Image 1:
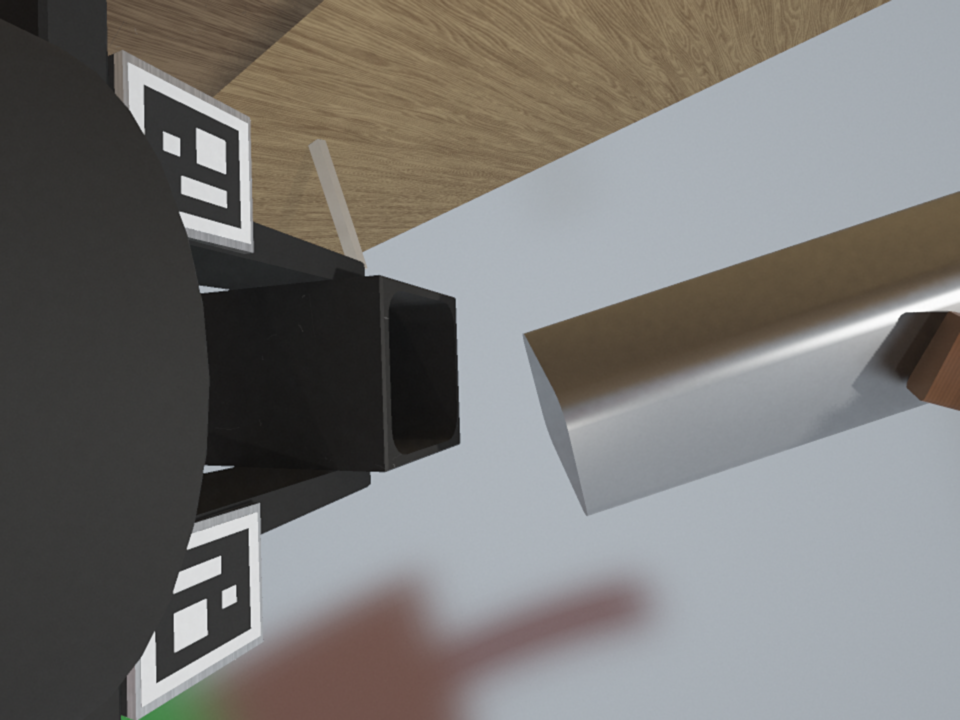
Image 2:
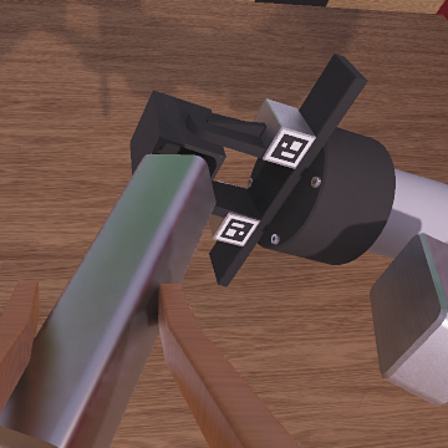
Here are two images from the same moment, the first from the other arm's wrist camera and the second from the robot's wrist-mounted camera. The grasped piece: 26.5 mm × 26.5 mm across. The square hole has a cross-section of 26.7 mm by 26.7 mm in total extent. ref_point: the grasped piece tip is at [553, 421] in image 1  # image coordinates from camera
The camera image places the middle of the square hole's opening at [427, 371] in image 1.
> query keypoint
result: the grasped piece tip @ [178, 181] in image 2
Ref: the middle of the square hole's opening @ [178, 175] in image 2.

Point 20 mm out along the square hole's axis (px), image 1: [536, 368]
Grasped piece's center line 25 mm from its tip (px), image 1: [688, 377]
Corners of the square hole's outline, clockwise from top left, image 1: [387, 287], [453, 304], [457, 437], [392, 459]
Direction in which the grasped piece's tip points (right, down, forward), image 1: [-0.95, 0.31, -0.01]
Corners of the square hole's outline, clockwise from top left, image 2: [162, 140], [221, 159], [193, 207], [138, 190]
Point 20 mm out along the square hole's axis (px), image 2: [183, 203]
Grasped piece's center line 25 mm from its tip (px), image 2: [156, 225]
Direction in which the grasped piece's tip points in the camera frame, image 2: [0.43, -0.65, 0.62]
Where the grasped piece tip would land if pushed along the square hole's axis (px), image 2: [173, 153]
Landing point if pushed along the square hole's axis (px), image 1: [443, 421]

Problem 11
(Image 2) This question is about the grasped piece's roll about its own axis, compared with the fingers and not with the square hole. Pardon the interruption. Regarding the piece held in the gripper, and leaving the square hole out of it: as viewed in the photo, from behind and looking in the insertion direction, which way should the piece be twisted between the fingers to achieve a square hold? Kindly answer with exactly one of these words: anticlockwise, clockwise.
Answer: clockwise

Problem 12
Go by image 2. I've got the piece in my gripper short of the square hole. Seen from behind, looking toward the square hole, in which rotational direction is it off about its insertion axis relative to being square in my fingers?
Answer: Counter-clockwise

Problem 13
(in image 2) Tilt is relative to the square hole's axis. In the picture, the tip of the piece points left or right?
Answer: right

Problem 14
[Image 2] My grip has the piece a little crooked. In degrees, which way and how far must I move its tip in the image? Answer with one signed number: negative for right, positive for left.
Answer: 25°

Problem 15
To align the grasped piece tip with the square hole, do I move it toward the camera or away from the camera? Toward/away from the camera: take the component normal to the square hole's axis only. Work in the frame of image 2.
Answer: Away

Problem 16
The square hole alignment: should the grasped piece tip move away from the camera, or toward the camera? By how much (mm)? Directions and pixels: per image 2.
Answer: 12 mm away

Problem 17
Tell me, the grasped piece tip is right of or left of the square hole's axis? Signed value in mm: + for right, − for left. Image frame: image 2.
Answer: 0

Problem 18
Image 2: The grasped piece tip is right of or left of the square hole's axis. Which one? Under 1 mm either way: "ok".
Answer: ok

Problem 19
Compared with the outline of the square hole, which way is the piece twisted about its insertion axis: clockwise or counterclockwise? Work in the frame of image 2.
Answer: It's twisted counterclockwise.

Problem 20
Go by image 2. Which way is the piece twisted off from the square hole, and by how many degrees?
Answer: Counterclockwise, 36°

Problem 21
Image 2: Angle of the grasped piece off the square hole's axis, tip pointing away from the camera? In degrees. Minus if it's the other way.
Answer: -4

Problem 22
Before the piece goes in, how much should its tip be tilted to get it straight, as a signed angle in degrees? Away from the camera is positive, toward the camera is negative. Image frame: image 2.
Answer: +4°

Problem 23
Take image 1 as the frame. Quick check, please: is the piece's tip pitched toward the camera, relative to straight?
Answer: Yes
